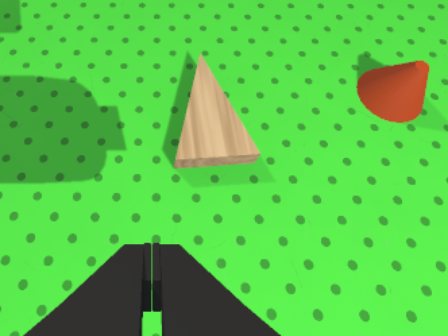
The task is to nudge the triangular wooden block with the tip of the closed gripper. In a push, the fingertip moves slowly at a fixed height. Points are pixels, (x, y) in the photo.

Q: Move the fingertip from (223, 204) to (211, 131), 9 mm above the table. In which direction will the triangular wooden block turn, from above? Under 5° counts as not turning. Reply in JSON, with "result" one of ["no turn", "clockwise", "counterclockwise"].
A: {"result": "no turn"}
